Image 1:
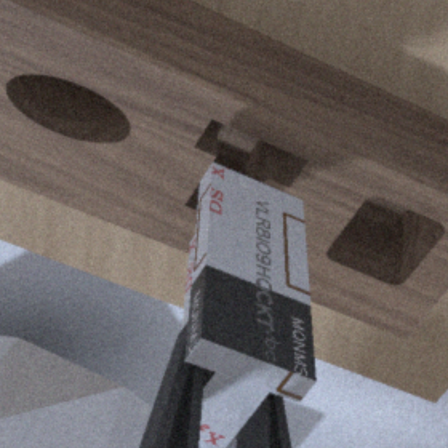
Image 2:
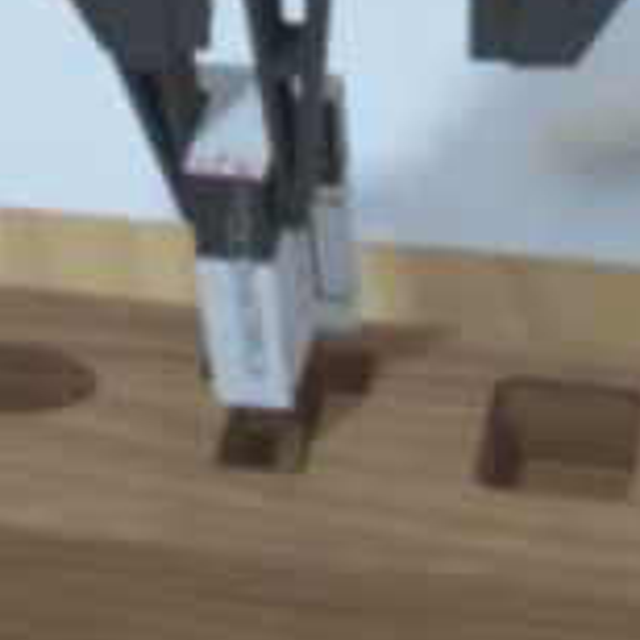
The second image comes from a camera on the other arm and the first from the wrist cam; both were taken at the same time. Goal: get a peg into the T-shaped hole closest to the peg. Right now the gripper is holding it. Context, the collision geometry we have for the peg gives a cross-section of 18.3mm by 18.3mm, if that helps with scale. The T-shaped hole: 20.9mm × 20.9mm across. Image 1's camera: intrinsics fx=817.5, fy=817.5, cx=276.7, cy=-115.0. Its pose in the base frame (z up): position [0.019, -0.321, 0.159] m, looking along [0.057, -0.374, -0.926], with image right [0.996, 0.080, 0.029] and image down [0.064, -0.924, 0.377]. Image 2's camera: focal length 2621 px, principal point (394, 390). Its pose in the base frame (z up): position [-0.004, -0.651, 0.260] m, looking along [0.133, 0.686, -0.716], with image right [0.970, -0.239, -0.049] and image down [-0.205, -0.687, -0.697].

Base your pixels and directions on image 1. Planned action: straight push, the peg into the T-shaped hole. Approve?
Yes. It's lined up and straight, so push it straight in.
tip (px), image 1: (234, 216)
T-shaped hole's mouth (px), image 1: (234, 178)
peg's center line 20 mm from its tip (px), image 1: (231, 311)
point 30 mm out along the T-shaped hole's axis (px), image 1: (231, 313)
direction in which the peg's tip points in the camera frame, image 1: [-0.03, -0.37, 0.93]
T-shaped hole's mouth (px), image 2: (276, 407)
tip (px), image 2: (270, 349)
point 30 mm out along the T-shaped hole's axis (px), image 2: (254, 221)
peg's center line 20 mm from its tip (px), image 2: (255, 222)
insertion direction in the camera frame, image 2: [0.05, 0.70, 0.72]
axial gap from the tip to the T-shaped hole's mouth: 9.7 mm
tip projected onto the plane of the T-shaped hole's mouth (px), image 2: (277, 406)
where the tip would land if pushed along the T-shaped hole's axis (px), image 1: (235, 178)
